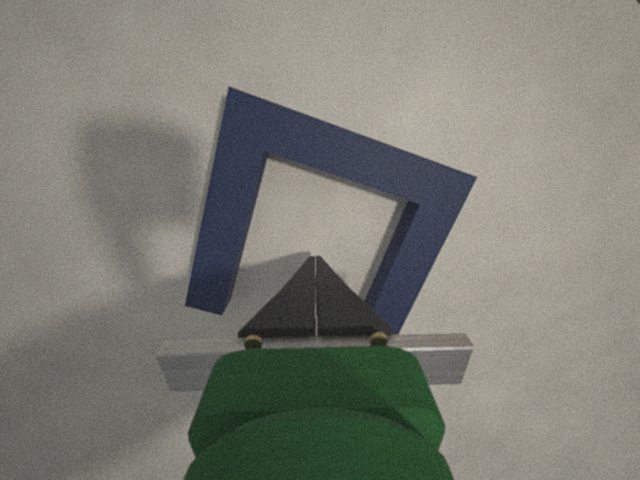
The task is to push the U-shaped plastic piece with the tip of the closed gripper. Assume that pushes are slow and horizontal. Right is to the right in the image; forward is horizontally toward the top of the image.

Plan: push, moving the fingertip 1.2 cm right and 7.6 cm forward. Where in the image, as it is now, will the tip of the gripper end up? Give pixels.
(342, 88)

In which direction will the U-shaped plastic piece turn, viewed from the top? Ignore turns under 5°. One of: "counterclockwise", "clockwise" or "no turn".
no turn
